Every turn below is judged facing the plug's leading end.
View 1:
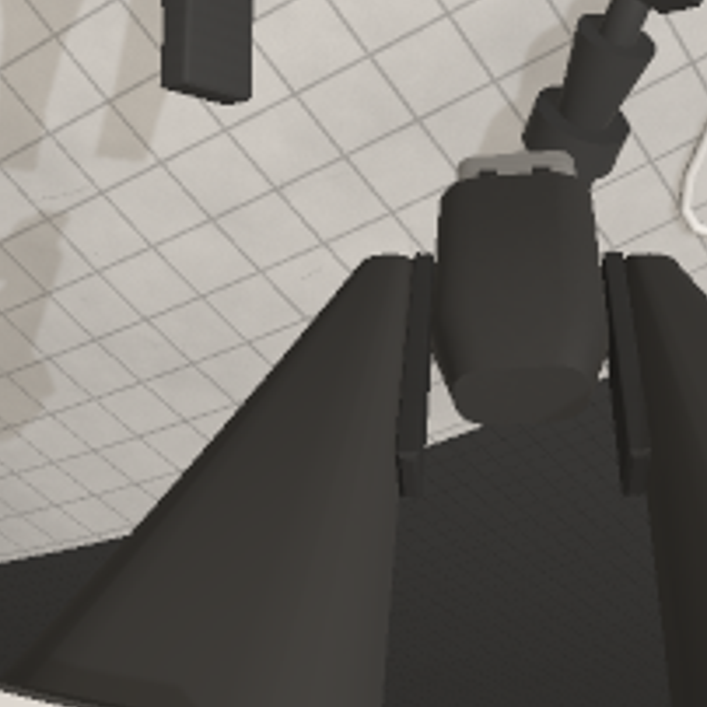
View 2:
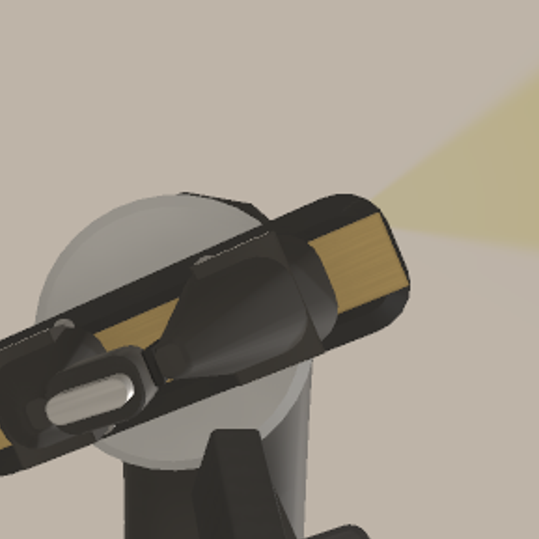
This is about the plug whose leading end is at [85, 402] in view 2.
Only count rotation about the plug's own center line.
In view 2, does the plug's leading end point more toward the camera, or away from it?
toward
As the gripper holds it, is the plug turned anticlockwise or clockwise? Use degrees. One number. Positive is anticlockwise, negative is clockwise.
-5
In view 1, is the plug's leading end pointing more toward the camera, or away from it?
away
